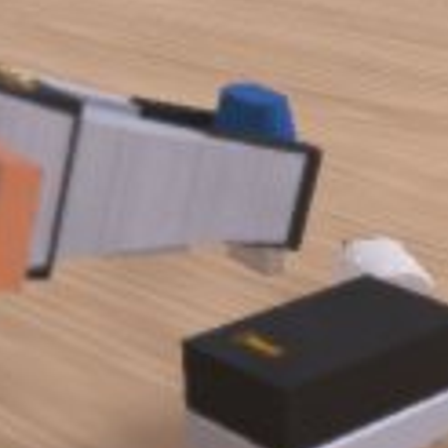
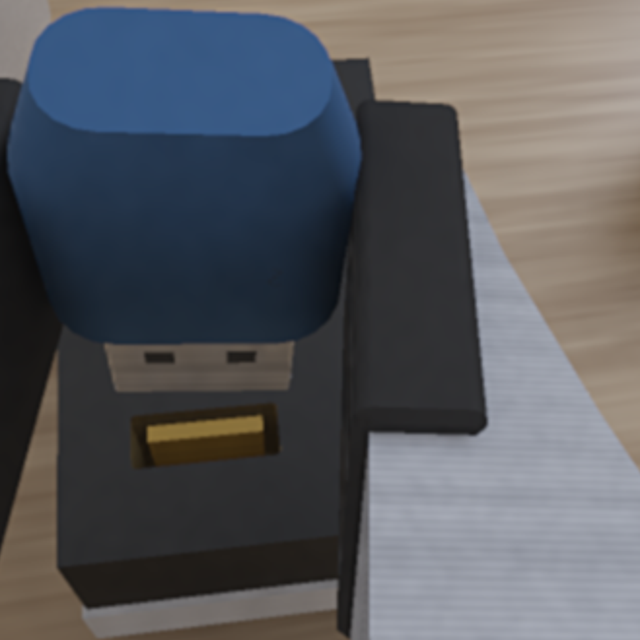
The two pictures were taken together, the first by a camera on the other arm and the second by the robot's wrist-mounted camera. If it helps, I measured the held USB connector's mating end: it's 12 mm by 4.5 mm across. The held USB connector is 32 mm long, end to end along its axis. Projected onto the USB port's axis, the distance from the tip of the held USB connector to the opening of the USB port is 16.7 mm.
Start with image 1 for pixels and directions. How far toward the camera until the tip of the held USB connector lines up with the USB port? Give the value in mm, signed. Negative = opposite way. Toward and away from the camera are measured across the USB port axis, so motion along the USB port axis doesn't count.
-1.5
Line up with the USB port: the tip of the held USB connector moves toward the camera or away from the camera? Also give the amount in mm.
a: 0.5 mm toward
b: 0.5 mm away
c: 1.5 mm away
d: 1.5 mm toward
c
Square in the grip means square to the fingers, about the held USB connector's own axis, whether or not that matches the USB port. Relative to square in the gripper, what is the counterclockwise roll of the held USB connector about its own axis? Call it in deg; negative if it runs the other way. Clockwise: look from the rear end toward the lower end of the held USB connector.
3.9
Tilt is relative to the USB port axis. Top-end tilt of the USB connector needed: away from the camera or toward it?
The top end needs tilting 1.9° away from the camera.
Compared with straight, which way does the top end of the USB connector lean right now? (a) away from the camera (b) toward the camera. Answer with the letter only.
b
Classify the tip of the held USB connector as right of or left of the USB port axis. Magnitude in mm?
left, 0.2 mm
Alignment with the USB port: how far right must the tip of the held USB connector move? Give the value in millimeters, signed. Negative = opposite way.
0.2
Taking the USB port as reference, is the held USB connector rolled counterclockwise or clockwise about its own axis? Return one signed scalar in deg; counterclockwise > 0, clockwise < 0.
-4.1
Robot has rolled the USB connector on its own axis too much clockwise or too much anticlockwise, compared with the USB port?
clockwise
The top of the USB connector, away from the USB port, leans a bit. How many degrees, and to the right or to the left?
1.6° to the right
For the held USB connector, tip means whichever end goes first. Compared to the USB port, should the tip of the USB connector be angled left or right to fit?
Right.
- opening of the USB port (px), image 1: [260, 343]
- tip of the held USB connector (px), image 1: [255, 264]
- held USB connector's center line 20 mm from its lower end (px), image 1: [254, 160]
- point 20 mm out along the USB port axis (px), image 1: [256, 244]
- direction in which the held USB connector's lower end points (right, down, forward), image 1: [-0.01, 0.88, 0.48]
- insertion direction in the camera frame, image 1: [0.02, 0.89, 0.45]
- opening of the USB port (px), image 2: [205, 435]
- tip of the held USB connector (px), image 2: [204, 363]
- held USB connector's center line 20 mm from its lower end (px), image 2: [193, 211]
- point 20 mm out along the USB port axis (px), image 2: [184, 329]
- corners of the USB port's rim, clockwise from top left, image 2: [129, 415], [276, 401], [281, 454], [131, 469]
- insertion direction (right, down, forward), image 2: [-0.10, 0.48, 0.87]
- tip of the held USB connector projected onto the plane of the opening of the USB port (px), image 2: [218, 446]
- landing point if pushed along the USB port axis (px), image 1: [259, 347]
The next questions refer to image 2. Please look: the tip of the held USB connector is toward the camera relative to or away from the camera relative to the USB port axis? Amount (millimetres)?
toward, 1.2 mm
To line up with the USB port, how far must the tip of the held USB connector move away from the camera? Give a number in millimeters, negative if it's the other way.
1.2
